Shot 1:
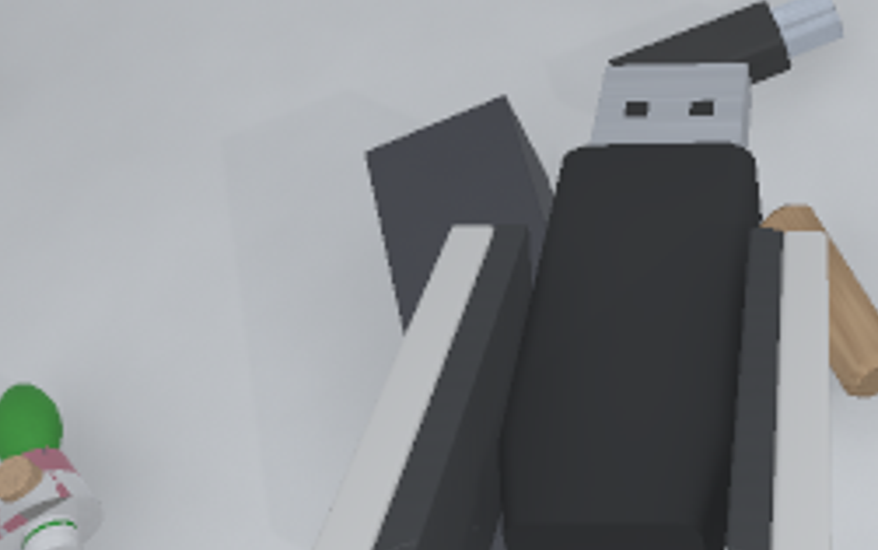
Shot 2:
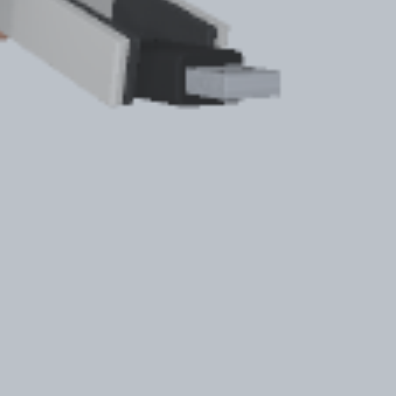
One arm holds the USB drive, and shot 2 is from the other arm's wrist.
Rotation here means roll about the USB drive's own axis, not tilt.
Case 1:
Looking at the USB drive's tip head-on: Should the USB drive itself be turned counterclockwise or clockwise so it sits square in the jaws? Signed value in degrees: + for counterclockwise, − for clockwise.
+4

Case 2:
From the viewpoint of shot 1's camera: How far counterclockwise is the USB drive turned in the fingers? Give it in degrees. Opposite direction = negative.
+4
